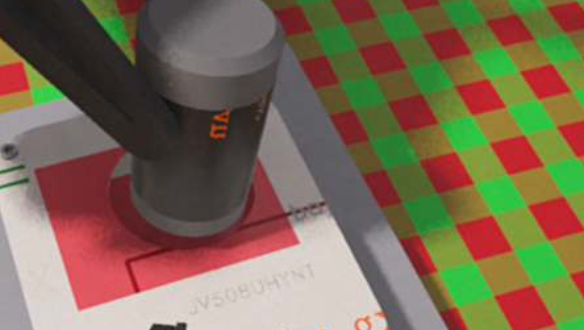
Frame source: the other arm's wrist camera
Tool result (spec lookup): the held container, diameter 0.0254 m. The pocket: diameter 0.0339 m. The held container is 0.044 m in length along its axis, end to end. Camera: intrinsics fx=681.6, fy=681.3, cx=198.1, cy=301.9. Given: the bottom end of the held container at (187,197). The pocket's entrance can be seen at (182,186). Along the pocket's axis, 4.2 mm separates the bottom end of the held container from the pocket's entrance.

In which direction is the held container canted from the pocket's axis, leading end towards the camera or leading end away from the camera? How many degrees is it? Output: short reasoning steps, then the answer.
Leading end at (187,197)
30 mm back along its center line: (203,86)
If it were straight, that would be at (190,103)
The difference has a component of 18.6 px away from the camera
At about 4.21 px/mm, that's 18.6 / 4.21 = 4.4 mm
Its rear end leans asin(4.4 / 30) = 8° that way, so its leading end points towards the camera
So: towards, 8°

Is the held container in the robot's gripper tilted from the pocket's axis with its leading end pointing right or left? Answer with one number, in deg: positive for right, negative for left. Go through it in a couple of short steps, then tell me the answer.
Leading end at (187,197)
30 mm back along its center line: (203,86)
If it were straight, that would be at (190,103)
The difference has a component of 12.0 px right
At about 5.48 px/mm, that's 12.0 / 5.48 = 2.2 mm
Its rear end leans asin(2.2 / 30) = 4° that way, so its leading end points left
So: -4

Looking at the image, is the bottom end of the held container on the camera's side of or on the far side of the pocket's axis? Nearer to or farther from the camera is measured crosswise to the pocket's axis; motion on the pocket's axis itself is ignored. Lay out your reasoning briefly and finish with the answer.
Leading end at (187,197), pocket at (182,186)
Gap along the axis ≈ 4.2 mm
Pushed straight in, it lands at (187,208)
Its miss has a component of 22.1 px towards the camera
Scale that way ≈ 3.66 px/mm
Offset = 22.1 / 3.66 = 6.0 mm
So: camera's side
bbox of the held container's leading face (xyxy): [139, 163, 235, 234]
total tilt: 9°
